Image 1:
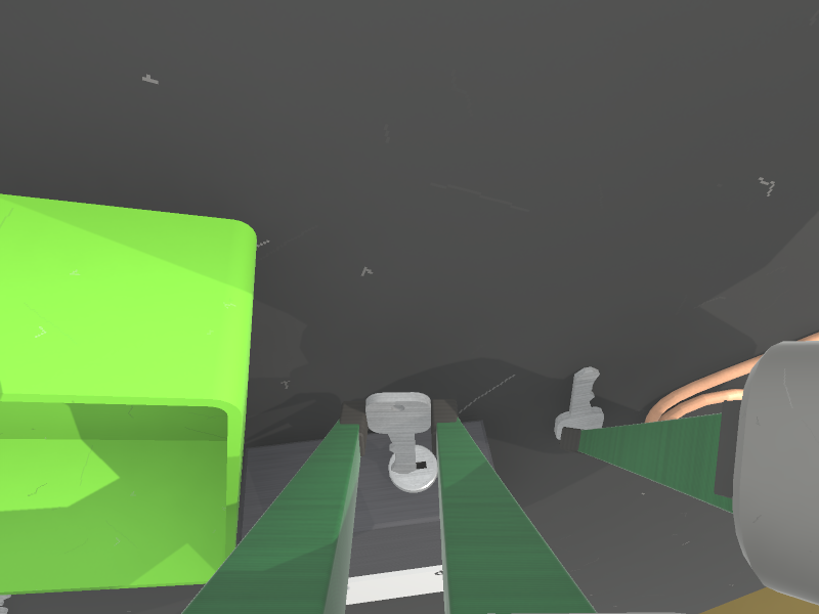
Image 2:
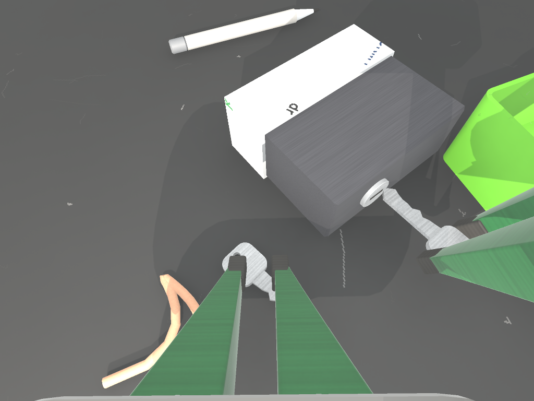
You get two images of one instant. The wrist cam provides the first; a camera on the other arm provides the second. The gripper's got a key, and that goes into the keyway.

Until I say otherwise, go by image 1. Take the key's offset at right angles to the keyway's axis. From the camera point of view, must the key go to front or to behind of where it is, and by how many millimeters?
To behind, 2.5 mm

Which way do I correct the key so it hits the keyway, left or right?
right

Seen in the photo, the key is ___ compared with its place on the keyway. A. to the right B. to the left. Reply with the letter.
B

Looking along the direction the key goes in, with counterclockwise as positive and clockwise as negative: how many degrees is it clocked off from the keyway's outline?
-7°
